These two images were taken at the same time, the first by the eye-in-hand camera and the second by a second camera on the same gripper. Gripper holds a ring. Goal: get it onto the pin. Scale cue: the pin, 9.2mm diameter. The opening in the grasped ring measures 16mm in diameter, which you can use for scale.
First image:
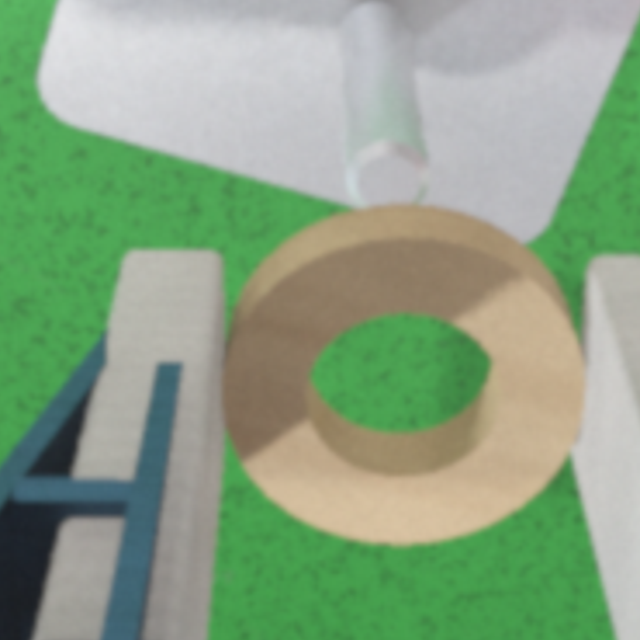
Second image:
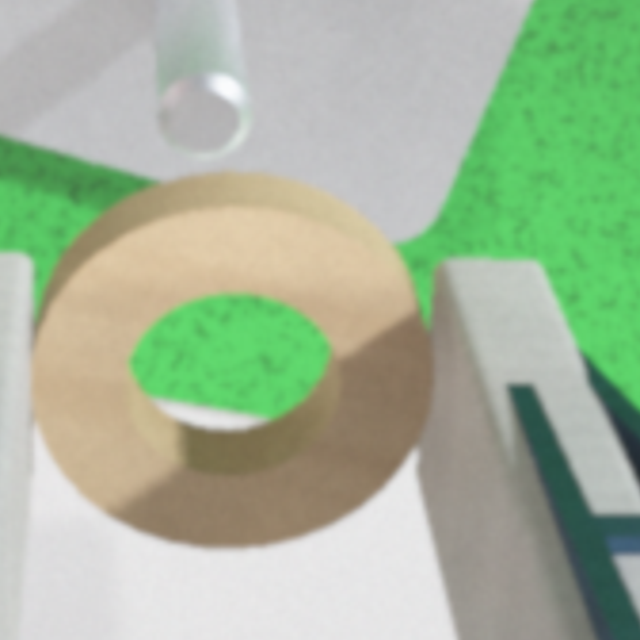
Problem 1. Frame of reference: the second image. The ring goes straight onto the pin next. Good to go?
Yes. It's lined up and straight, so guide it straight on.

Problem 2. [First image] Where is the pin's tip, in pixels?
[388, 183]

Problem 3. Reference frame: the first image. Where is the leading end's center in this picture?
[400, 356]

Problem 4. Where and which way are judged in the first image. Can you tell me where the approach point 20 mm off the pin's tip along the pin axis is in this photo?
[398, 290]

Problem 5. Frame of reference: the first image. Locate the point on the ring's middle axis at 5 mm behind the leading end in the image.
[403, 393]

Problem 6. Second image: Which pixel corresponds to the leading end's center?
[228, 341]

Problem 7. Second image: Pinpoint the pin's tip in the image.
[204, 121]

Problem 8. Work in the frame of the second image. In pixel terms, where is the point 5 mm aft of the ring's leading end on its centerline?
[232, 382]

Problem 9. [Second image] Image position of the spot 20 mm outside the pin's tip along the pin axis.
[214, 232]

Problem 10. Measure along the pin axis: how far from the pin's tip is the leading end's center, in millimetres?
32.5 mm

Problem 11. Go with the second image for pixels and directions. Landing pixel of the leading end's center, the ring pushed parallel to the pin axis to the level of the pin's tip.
[209, 139]

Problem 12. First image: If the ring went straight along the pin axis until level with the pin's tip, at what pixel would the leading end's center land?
[383, 168]
